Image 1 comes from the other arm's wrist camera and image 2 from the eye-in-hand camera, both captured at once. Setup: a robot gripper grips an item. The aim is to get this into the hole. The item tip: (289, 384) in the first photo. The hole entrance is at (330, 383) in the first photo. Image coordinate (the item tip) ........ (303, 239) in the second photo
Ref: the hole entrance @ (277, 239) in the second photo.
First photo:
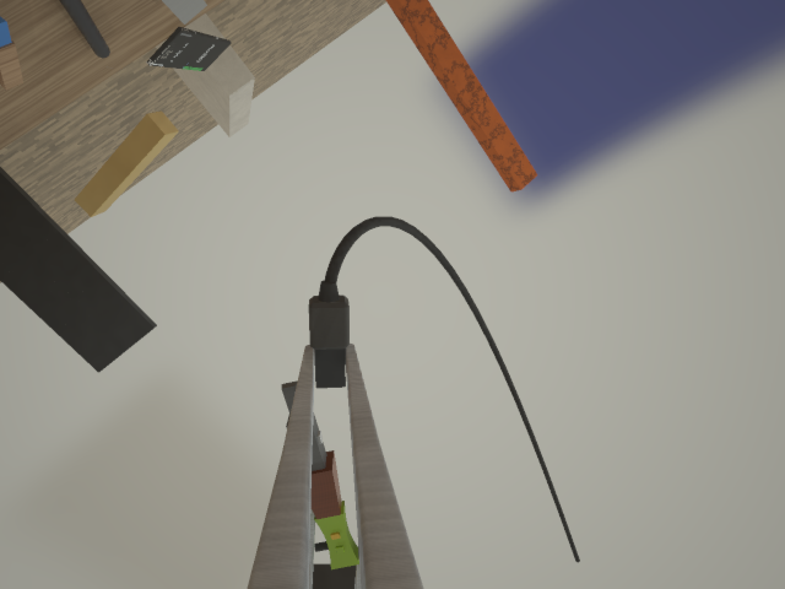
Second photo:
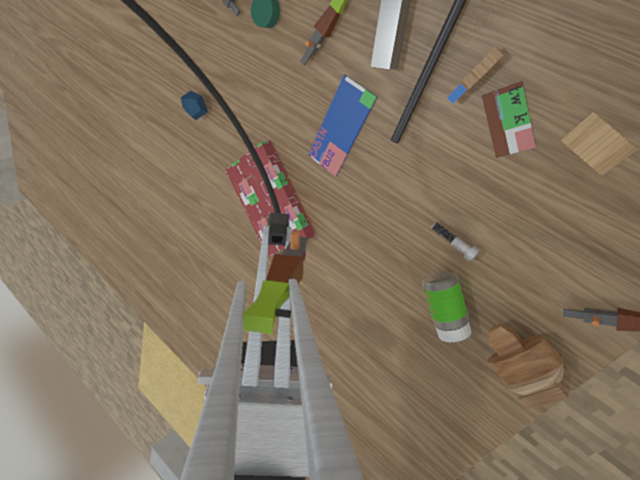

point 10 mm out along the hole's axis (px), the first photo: (331, 407)
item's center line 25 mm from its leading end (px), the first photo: (307, 440)
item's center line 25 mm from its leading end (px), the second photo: (293, 257)
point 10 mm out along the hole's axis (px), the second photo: (276, 246)
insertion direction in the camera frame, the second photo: [-0.05, -0.41, 0.91]
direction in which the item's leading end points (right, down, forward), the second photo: [0.18, -0.38, 0.91]
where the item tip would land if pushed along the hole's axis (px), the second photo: (303, 239)
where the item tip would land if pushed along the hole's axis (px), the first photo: (288, 382)
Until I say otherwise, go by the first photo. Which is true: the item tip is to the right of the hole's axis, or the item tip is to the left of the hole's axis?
left
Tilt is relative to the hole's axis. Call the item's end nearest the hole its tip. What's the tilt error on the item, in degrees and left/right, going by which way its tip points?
13° left
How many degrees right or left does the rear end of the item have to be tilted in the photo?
13° left.
